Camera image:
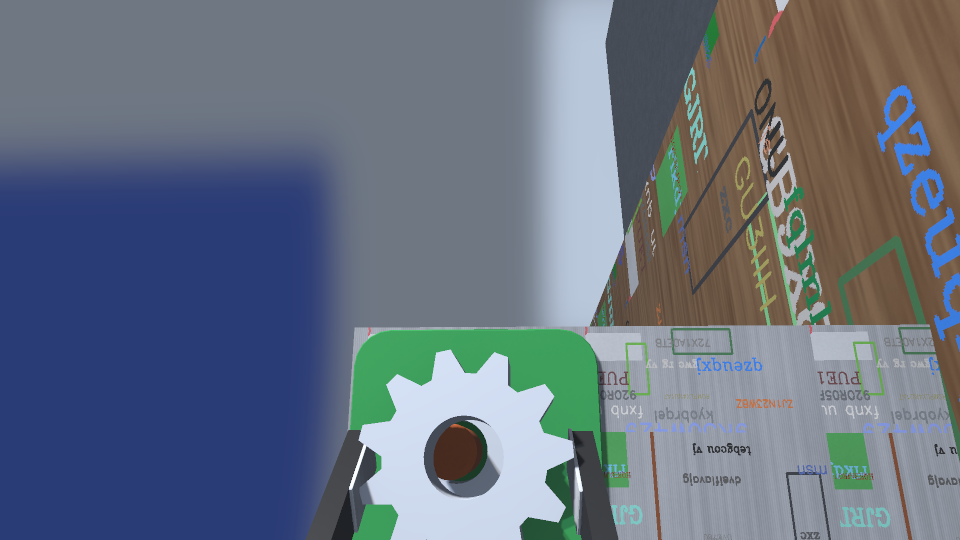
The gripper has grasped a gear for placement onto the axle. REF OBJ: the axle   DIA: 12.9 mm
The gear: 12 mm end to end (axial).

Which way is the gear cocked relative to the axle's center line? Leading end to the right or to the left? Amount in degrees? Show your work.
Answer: Leading end at (469, 457)
10 mm back along its center line: (464, 457)
If it were straight, that would be at (466, 458)
The difference has a component of 1.8 px to the left
At about 4.77 px/mm, that's 1.8 / 4.77 = 0.4 mm
Its tail end leans asin(0.4 / 10) = 2° that way, so its leading end points to the right
=> right, 2 degrees

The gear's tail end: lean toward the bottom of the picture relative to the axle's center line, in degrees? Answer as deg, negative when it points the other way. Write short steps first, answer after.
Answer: Leading end at (469, 457)
10 mm back along its center line: (464, 457)
If it were straight, that would be at (466, 458)
The difference has a component of 1.5 px toward the top of the picture
At about 5.02 px/mm, that's 1.5 / 5.02 = 0.3 mm
Its tail end leans asin(0.3 / 10) = 2° that way, so its leading end points toward the bottom of the picture
=> -2

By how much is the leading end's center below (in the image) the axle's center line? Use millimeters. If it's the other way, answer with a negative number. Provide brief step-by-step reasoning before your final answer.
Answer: Leading end at (469, 457), axle at (449, 451)
Gap along the axis ≈ 5.0 mm
Pushed straight on, it lands at (471, 457)
Its miss has a component of 5.8 px toward the bottom of the picture
Scale that way ≈ 4.48 px/mm
Offset = 5.8 / 4.48 = 1.3 mm
=> 1.3

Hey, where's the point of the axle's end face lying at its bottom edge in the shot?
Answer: (448, 473)

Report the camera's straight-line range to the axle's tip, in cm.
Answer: 14.5 cm
